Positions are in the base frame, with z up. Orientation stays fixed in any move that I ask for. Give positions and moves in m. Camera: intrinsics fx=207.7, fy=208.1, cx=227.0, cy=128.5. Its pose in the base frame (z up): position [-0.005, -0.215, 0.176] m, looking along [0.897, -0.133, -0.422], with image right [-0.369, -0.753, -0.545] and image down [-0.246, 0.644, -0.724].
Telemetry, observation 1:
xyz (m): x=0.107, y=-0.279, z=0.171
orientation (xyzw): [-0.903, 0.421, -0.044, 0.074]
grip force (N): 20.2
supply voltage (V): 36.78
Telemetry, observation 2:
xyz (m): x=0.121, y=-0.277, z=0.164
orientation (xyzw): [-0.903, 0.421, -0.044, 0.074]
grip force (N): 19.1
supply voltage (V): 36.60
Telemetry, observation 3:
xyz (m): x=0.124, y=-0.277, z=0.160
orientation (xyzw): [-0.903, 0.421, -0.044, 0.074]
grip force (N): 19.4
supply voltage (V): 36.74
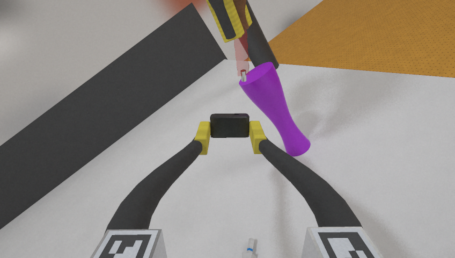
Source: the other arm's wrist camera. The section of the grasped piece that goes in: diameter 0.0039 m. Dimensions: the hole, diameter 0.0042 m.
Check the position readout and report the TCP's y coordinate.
-0.277
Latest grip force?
19.4 N
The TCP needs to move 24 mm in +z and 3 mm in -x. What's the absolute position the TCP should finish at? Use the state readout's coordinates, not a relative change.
x=0.121, y=-0.277, z=0.184
